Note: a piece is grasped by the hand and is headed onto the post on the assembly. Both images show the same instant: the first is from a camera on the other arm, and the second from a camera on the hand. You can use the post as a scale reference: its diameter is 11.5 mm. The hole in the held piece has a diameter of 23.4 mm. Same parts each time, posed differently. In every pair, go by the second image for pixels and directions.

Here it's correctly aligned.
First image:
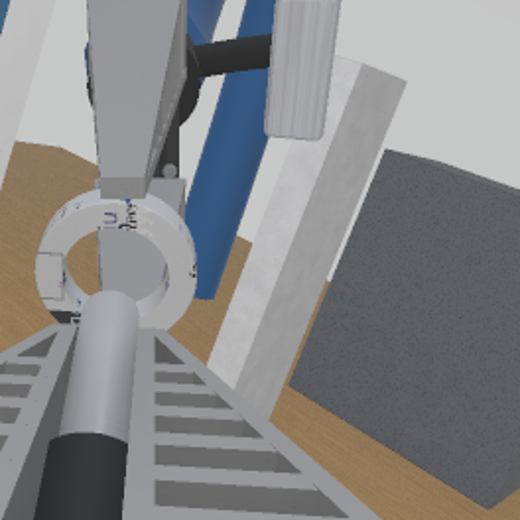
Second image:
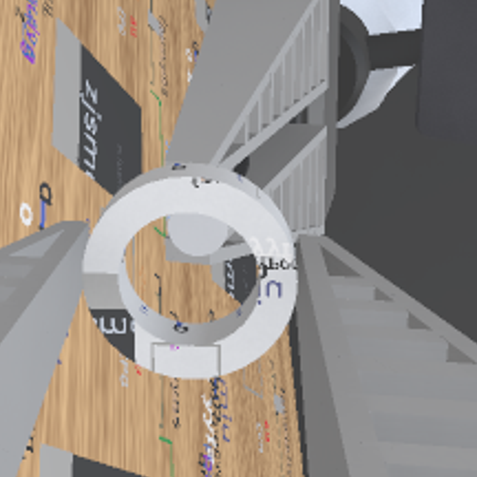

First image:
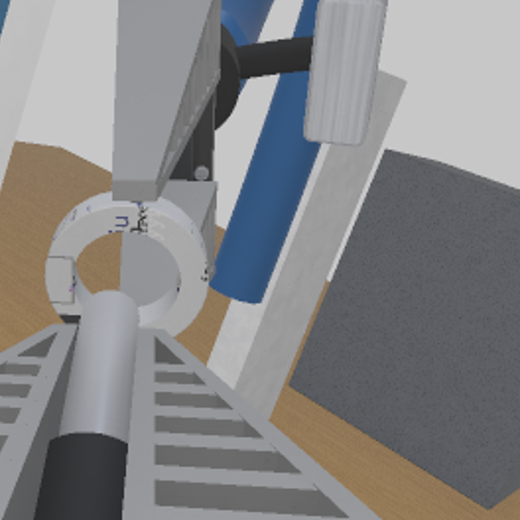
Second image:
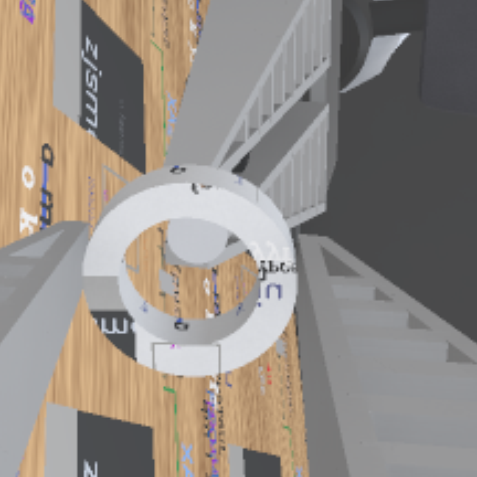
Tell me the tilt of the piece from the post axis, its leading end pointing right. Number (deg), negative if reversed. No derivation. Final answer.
0

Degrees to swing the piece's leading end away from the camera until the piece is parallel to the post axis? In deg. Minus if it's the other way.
0

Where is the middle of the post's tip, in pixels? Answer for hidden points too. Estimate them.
[196, 236]

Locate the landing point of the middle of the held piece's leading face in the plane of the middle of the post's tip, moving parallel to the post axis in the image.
[197, 224]

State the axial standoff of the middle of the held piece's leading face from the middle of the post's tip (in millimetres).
14.6 mm

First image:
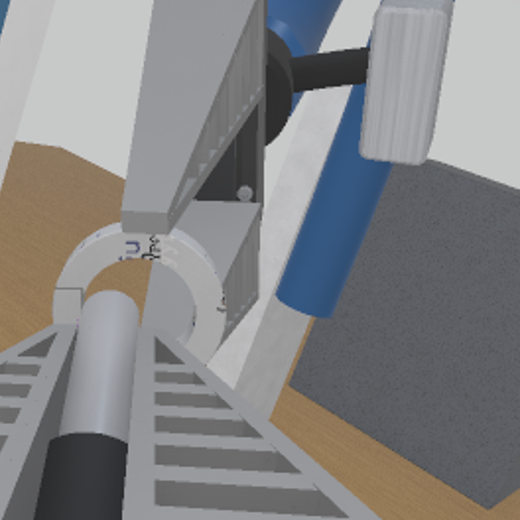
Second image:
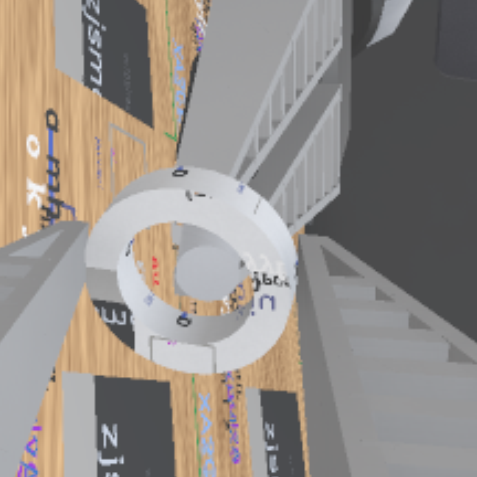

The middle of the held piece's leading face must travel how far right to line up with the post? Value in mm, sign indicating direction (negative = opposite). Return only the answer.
+2.1

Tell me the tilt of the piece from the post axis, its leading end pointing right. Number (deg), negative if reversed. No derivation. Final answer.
+11

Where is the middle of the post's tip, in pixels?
[207, 274]

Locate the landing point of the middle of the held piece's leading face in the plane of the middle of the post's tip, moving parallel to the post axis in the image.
[198, 247]

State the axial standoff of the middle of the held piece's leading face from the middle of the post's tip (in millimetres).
3.5 mm

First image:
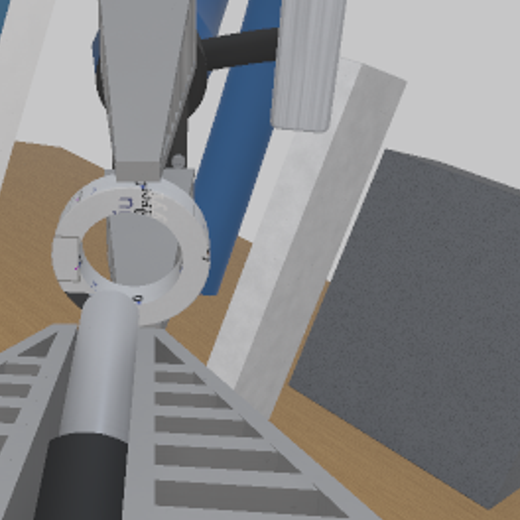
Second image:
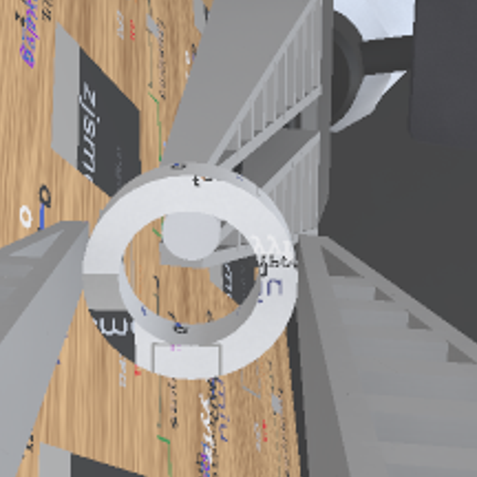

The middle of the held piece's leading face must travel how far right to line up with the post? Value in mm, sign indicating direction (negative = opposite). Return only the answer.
-1.0

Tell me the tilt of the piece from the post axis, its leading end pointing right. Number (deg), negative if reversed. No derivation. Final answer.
-2

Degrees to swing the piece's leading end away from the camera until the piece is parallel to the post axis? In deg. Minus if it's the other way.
-1

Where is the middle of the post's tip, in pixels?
[190, 232]

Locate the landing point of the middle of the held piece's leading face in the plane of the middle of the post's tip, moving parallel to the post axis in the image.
[198, 218]

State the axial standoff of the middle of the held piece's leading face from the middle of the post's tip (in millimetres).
21.6 mm

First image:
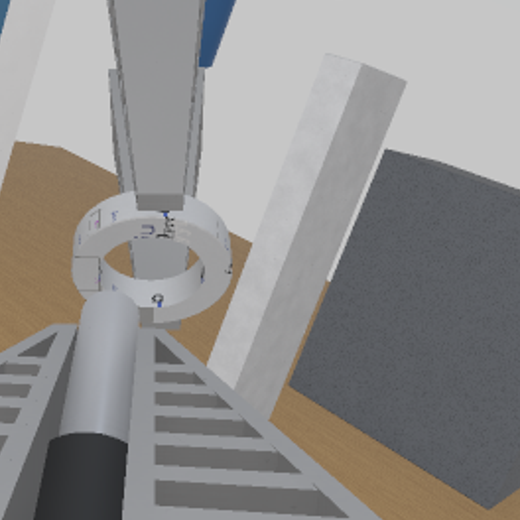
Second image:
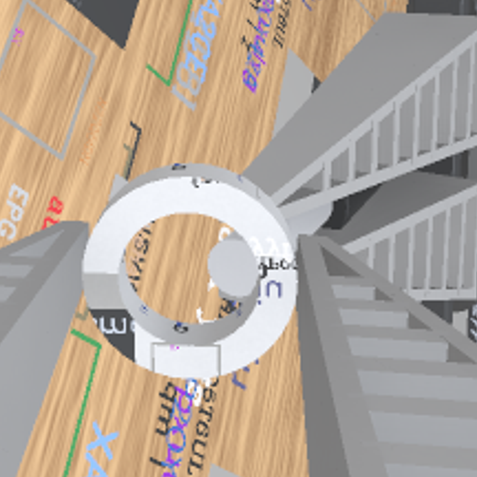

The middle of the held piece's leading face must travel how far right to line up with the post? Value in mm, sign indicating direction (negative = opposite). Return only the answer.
+0.4

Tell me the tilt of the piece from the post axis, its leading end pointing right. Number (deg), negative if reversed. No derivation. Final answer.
-21

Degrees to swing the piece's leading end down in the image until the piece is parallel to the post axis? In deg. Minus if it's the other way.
+2

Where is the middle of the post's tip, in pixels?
[234, 268]

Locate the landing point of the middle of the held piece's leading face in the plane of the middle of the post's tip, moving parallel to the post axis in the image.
[233, 228]

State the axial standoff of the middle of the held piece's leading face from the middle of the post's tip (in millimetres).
19.0 mm

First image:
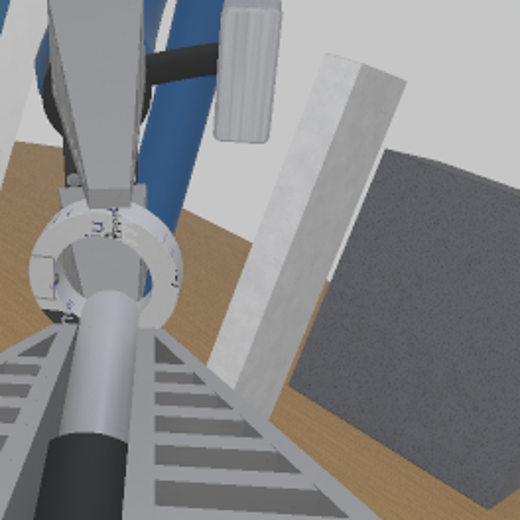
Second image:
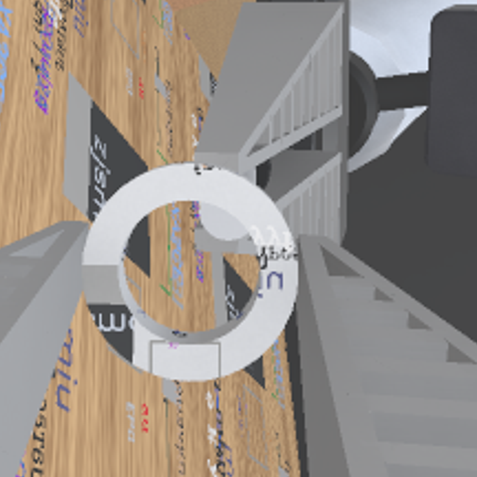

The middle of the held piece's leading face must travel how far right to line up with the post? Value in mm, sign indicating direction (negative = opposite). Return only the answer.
+5.7

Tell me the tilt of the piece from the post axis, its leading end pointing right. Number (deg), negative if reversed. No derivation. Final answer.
-1

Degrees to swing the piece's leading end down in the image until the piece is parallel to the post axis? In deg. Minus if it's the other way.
-8

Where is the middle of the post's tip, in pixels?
[228, 212]

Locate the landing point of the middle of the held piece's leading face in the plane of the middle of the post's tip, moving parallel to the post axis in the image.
[199, 228]

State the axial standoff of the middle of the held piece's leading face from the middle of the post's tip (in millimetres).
24.4 mm
